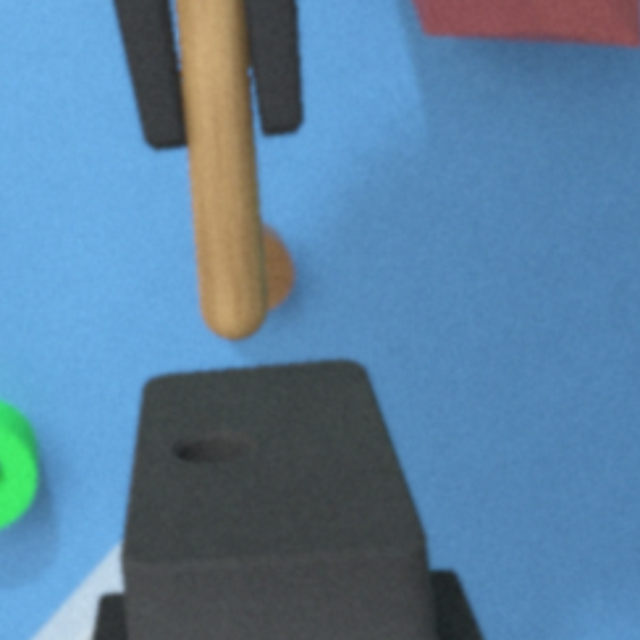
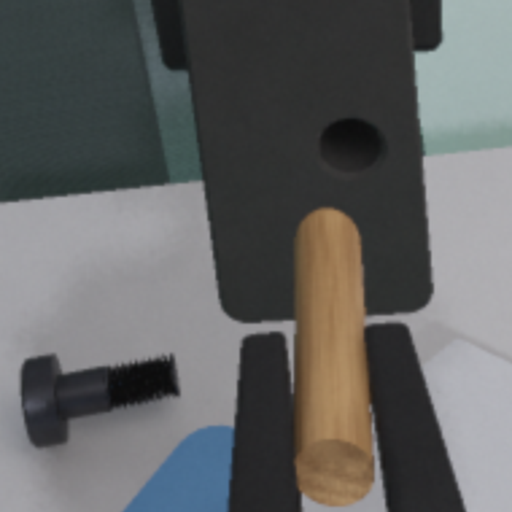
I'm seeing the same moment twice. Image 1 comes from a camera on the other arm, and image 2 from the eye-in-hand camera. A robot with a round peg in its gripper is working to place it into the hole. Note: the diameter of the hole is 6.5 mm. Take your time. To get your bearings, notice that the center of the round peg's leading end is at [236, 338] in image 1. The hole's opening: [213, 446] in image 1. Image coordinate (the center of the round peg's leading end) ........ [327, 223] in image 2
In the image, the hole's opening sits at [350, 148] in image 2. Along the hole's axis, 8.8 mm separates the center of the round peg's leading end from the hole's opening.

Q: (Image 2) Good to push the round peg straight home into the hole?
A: No. Tilt the round peg's tail end 3 deg farther from the camera, pivoting on its leading end. Shift the round peg 3.1 mm right and 2.4 mm closer to the camera. Then slide it straight in.
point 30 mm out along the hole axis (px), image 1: [177, 114]
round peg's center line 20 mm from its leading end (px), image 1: [219, 121]
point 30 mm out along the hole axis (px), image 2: [374, 359]
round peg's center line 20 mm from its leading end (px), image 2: [330, 363]
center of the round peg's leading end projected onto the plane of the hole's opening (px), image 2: [322, 170]
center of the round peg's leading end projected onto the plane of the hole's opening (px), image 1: [246, 433]
